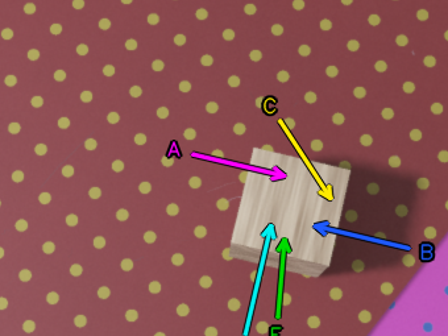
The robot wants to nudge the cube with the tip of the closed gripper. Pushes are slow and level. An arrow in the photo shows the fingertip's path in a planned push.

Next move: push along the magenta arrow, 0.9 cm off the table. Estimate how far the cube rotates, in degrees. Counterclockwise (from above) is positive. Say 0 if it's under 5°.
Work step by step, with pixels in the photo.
The push goes from (193, 154) to (284, 175).
In the photo, it goes mostly right.
The center of mass is at (286, 215). Projected to the push's height, it's at (284, 220).
The push's line passes above the center of mass.
Pushing right, above the center of mass, turns it clockwise.
Answer: -37
